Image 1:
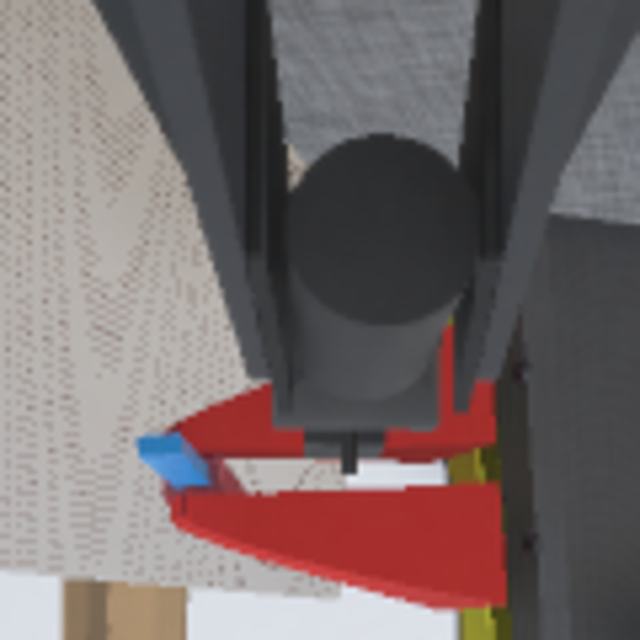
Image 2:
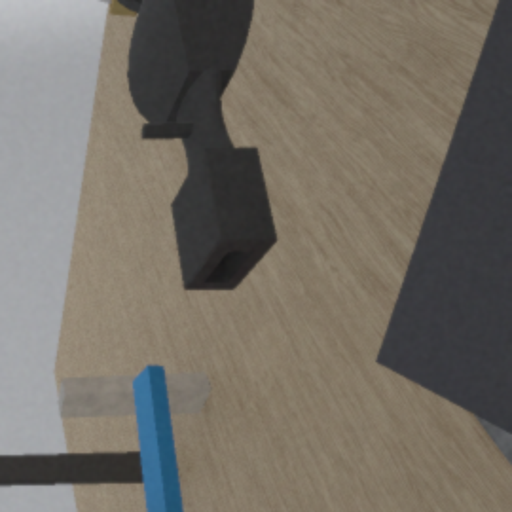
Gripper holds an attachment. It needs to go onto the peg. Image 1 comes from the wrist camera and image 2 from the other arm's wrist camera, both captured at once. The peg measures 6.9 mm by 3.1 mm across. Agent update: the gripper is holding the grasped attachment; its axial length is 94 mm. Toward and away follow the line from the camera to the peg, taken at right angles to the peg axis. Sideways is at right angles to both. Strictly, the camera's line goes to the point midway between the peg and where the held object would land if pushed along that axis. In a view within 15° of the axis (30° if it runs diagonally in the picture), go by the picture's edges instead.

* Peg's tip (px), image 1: (159, 445)
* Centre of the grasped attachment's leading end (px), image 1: (341, 432)
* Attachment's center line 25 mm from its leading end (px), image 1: (348, 402)
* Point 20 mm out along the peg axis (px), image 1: (134, 420)
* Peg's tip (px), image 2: (147, 373)
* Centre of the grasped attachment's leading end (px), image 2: (227, 267)
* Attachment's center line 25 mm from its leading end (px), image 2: (203, 135)
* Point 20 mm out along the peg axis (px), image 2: (137, 288)
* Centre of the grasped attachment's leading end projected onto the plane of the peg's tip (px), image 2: (230, 279)
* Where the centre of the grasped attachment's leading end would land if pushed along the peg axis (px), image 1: (342, 434)
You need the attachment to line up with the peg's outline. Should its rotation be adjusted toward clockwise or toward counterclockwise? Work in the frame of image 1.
It should be adjusted toward counterclockwise.
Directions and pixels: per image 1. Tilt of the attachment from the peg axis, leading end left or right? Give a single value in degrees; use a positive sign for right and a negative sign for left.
-2
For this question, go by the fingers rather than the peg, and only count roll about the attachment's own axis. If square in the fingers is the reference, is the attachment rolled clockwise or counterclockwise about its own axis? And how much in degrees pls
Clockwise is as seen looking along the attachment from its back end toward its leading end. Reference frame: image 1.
0°
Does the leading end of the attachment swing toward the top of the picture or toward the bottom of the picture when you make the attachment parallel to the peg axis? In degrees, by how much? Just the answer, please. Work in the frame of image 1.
1° down
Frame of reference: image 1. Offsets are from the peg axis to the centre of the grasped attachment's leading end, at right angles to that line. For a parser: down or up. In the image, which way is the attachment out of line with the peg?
up
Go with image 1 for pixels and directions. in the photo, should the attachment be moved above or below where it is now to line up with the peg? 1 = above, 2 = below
2
